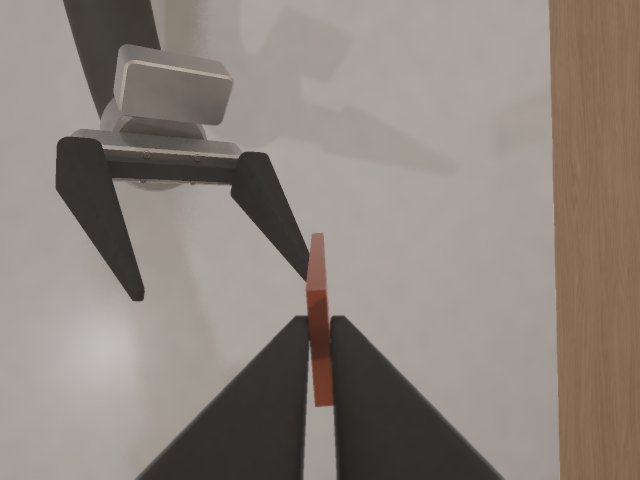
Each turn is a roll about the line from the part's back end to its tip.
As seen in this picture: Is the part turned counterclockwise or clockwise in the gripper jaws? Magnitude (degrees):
counterclockwise, 4°

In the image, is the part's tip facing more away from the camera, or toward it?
away
